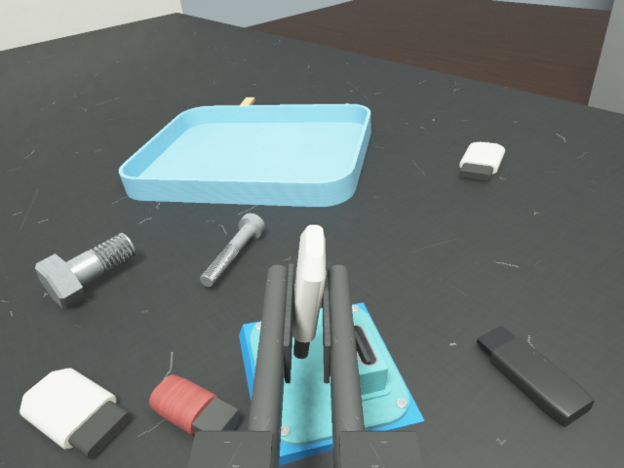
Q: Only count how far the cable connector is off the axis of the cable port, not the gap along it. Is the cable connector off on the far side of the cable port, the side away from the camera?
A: No
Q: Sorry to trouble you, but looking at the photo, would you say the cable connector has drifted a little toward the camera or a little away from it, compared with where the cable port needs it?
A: toward
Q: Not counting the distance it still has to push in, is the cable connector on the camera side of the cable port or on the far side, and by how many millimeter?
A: On the camera side, 7 mm.
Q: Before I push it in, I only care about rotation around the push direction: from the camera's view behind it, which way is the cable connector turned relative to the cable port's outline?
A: Clockwise
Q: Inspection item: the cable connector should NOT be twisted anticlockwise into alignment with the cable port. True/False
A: False
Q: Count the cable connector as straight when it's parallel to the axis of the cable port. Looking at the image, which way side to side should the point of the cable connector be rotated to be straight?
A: Right
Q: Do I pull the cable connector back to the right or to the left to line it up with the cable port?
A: right
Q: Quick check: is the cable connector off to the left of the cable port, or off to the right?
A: It's off to the left.
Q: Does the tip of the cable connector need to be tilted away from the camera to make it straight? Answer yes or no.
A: no
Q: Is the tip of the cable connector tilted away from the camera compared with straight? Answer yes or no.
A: yes
